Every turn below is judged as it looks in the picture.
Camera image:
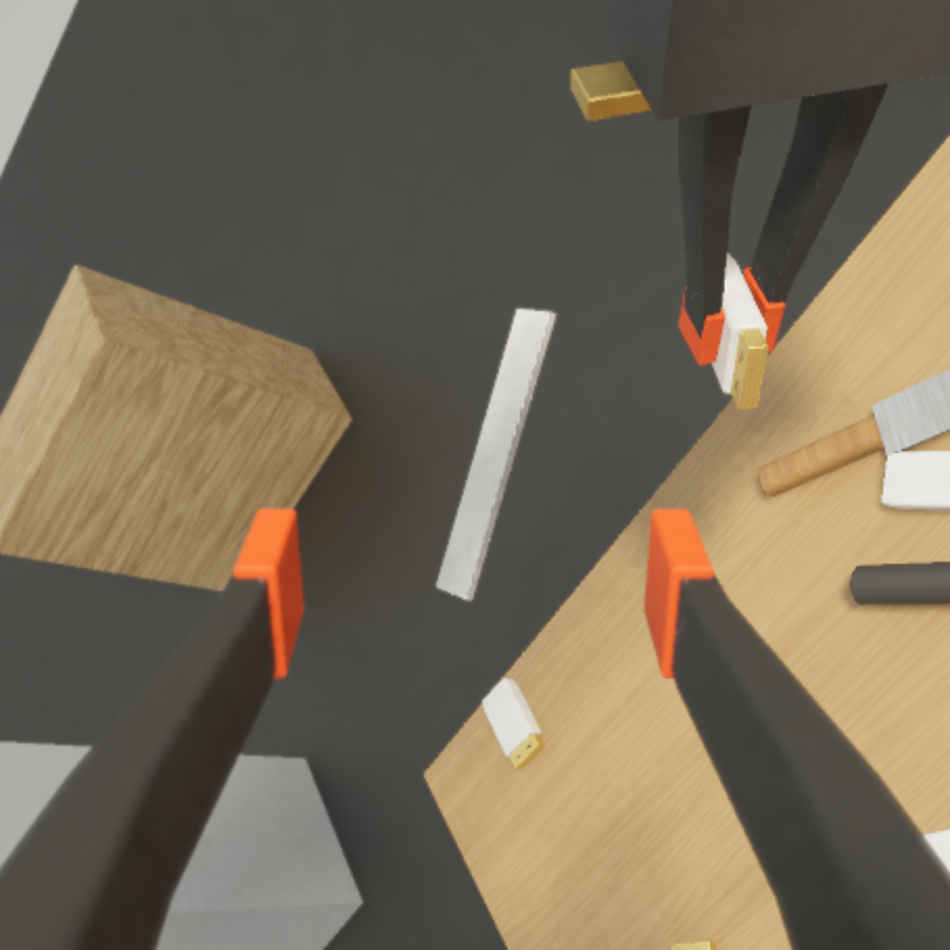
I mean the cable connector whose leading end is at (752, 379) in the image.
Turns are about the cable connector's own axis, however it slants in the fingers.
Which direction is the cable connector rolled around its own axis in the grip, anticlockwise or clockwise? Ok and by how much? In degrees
0 degrees

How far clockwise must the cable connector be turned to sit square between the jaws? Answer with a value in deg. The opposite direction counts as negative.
0
